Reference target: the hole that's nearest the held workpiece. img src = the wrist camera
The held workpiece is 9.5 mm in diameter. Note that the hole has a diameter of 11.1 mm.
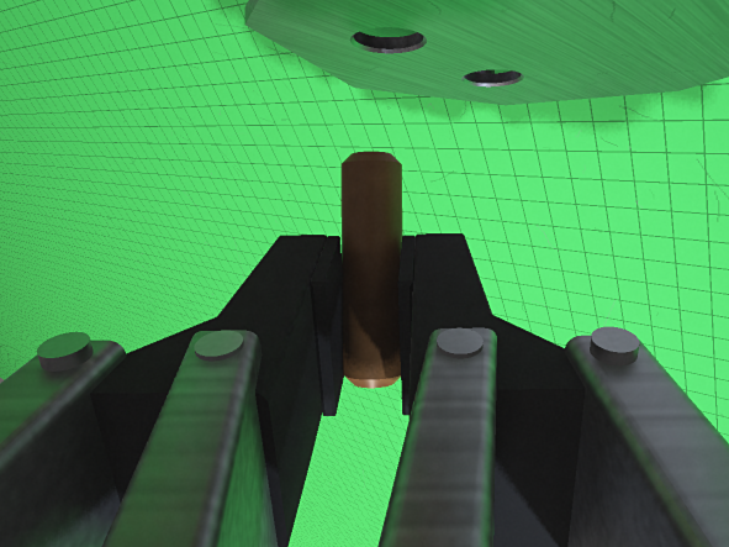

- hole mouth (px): (388, 41)
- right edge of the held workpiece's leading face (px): (391, 154)
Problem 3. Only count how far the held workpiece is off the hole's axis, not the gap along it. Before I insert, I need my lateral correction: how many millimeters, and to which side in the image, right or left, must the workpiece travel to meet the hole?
3 mm, right
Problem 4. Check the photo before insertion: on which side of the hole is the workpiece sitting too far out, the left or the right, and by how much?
The left, 3 mm
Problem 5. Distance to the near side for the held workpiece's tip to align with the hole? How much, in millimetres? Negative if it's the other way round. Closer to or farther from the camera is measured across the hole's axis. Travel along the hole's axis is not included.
-2
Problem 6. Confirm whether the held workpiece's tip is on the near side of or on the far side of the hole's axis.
near side
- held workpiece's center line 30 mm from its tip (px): (373, 347)
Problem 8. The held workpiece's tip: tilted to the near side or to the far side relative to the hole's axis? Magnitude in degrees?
0.0 degrees
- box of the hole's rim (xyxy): [353, 28, 423, 52]
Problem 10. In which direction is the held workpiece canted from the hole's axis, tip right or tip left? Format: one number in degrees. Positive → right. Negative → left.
-0.2
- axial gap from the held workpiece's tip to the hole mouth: 18 mm
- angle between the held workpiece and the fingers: 65.8 degrees
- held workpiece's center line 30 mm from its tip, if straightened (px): (373, 347)
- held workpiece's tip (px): (371, 154)
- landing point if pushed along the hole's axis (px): (370, 37)
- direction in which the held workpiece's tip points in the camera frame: [-0.01, -1.00, 0.02]
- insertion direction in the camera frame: [-0.01, -1.00, 0.03]
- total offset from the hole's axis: 3 mm
